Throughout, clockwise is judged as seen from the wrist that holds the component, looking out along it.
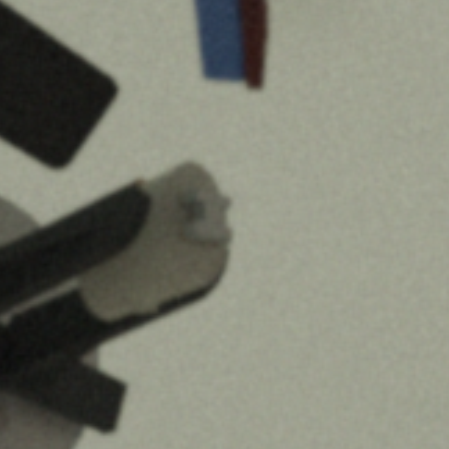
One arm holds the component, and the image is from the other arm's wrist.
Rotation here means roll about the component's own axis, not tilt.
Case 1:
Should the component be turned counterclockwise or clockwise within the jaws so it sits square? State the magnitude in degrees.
counterclockwise, 19°
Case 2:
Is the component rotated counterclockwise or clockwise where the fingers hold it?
clockwise
